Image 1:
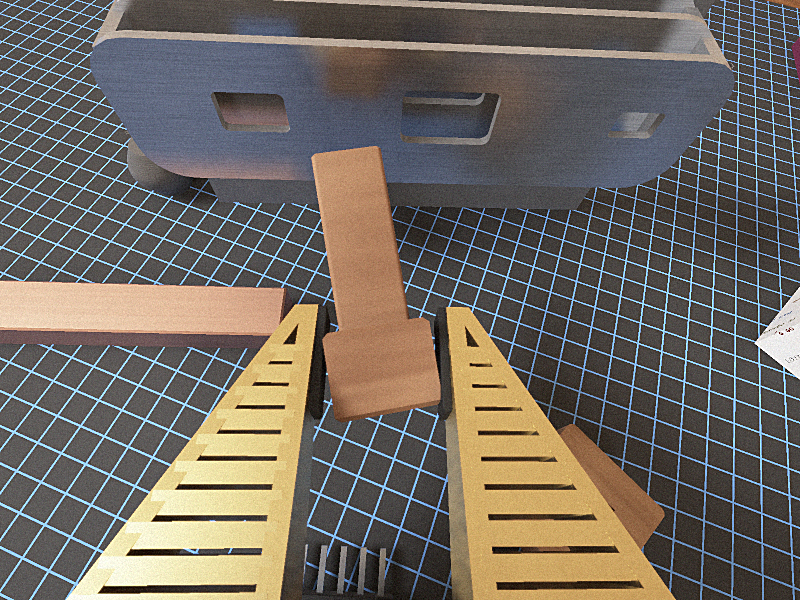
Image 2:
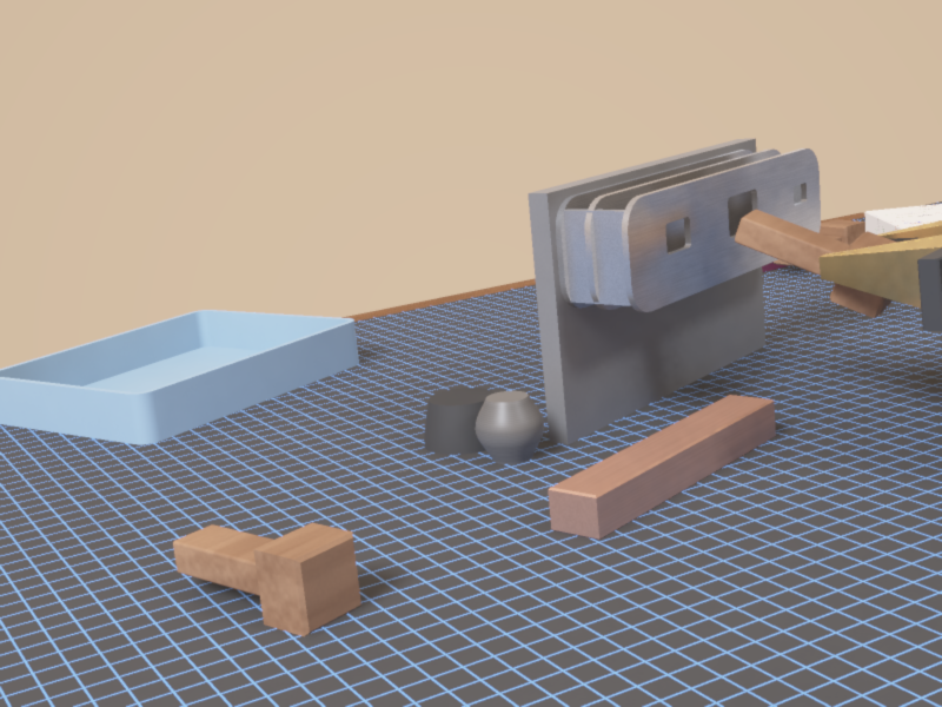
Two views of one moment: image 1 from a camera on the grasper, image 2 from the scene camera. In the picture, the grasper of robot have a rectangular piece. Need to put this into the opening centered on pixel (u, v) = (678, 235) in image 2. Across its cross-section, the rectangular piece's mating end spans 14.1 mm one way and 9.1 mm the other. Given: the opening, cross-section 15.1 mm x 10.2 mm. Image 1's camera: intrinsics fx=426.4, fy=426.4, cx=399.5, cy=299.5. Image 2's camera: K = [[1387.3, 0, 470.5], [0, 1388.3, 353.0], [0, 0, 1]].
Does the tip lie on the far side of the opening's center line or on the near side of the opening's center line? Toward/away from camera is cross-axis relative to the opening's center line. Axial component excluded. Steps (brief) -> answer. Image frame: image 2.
Image 2: tip at [744, 225], opening at [678, 235]
Image 1: tip at [346, 157], opening at [251, 113]
Let g be the gap along the axis, d the offset away from image 2's camera, and s the offset downward in image 2
s ≈ -3.9 mm
In image 2 it looks 21.2 mm out along the axis: 0.86 g + 0.51 d = 21.2
In image 1 it looks 19.6 mm across the axis (right is positive): 0.98 d + 0.21 s = 19.6
Solving: g = 12.3 mm, d = 20.8 mm
So: far side

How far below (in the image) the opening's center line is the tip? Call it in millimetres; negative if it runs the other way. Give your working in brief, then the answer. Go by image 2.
Tip at [744, 225], opening at [678, 235]
Gap along the axis ≈ 12.2 mm
Pushed straight in, it lands at [711, 224]
Its miss has a component of 11.8 px toward the top of the picture
Scale that way ≈ 3.05 px/mm
Offset = 11.8 / 3.05 = 3.9 mm
So: -3.9

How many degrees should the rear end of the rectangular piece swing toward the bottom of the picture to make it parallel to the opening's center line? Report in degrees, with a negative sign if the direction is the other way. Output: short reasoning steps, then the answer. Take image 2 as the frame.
Tip at [744, 225]
20 mm back along its center line: [800, 246]
If it were straight, that would be at [800, 226]
The difference has a component of 21.0 px toward the bottom of the picture
At about 3.12 px/mm, that's 21.0 / 3.12 = 6.7 mm
Its rear end leans asin(6.7 / 20) = 20° that way, so its tip points toward the top of the picture
So: -20

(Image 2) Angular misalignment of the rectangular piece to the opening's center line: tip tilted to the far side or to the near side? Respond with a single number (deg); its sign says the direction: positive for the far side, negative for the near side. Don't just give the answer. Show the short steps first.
If it were straight, the rectangular piece would be seen about 62° from end-on
It's seen about 77° from end-on
Its rear end leans 77 - 62 = 15° to the far side, so its tip points to the near side
So: -15

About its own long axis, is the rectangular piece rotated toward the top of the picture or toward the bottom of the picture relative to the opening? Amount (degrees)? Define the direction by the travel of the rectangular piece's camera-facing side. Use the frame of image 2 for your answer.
0°
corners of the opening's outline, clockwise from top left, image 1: [208, 91], [282, 94], [290, 132], [224, 130]
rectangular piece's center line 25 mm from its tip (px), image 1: [365, 274]
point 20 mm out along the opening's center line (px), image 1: [237, 183]
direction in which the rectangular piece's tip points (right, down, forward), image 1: [-0.17, -0.98, 0.06]
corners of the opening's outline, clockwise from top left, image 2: [665, 224], [689, 216], [691, 246], [667, 255]
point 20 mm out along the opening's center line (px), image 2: [733, 236]
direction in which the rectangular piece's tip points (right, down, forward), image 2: [-0.85, -0.39, 0.36]
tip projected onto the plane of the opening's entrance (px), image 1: [348, 116]

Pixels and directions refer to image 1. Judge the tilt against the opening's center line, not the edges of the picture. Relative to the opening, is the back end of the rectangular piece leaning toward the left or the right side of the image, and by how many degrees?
Toward the right side, 15 degrees

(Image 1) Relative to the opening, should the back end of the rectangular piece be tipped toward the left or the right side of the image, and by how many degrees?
Toward the left side, 15 degrees
